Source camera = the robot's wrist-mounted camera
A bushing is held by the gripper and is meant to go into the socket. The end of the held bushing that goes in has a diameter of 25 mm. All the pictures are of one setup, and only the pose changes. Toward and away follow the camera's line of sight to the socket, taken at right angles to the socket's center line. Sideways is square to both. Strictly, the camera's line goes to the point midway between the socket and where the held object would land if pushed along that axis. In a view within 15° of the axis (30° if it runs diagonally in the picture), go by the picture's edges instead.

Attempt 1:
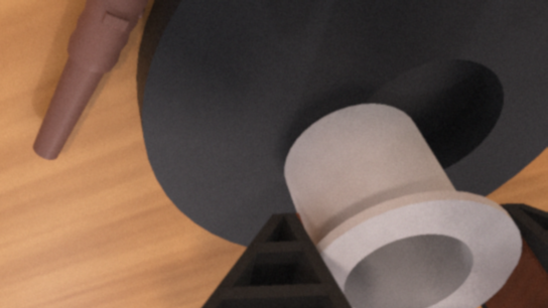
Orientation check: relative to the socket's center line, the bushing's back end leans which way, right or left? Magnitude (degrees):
0°
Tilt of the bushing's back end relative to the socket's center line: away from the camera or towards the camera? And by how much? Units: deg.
1° towards
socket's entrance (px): (423, 124)

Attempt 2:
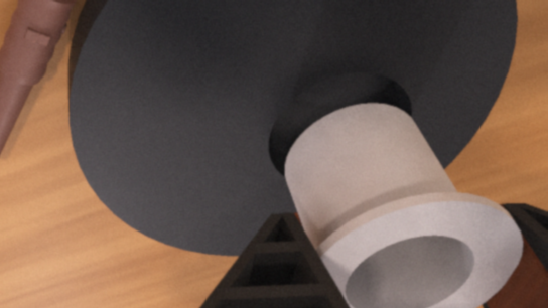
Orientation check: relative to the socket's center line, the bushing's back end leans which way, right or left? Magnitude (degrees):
0°
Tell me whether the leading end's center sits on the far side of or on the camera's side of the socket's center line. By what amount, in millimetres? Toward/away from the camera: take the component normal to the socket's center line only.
0.0 mm
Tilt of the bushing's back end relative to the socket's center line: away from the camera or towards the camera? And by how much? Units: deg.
0°
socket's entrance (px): (338, 133)

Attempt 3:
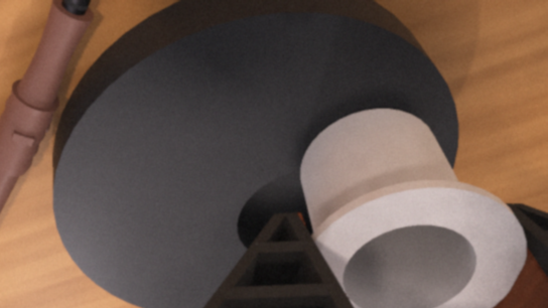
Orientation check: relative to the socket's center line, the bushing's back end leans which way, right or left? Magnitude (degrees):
4° left
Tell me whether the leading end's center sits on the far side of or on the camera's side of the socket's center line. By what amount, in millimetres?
11.3 mm to the camera's side
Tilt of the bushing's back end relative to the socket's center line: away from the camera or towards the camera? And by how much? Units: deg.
9° towards
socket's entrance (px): (301, 217)

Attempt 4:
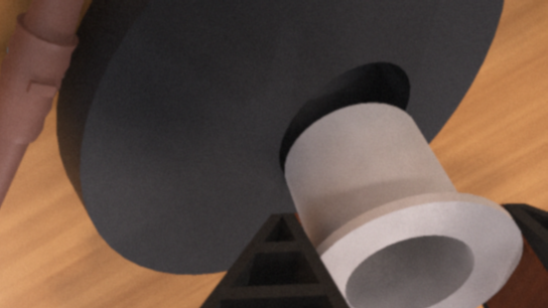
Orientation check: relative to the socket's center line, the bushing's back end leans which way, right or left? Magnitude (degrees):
12° left
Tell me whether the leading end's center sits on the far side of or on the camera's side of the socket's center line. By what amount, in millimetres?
3.2 mm to the far side
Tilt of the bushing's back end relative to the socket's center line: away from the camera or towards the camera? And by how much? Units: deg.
14° towards
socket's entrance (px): (344, 127)

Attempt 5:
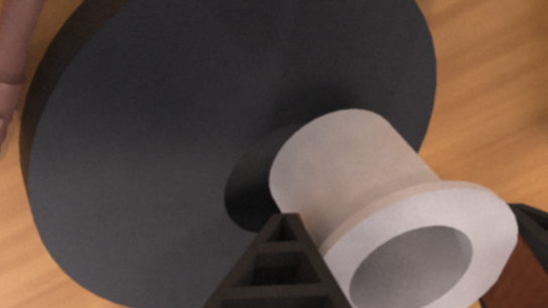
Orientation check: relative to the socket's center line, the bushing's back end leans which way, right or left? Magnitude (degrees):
3° left
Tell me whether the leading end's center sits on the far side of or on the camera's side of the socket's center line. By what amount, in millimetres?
1.9 mm to the camera's side
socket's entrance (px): (288, 181)

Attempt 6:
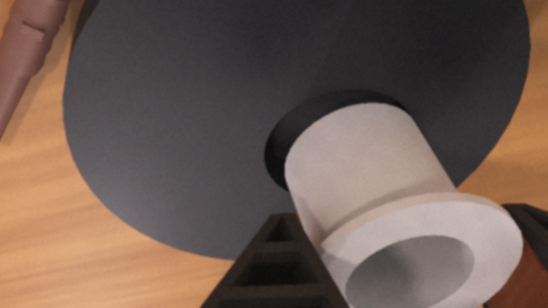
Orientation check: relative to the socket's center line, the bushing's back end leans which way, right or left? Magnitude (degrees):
8° right
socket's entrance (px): (337, 148)
